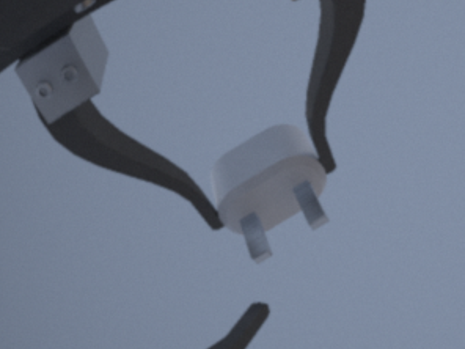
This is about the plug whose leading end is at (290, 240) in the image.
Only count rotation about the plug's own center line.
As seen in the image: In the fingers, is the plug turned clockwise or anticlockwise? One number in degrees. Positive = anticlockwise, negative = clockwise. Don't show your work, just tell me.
6
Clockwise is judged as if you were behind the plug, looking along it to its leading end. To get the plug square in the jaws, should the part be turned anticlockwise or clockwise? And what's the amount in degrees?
6° anticlockwise
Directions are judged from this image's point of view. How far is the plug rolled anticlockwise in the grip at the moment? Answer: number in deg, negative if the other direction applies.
6
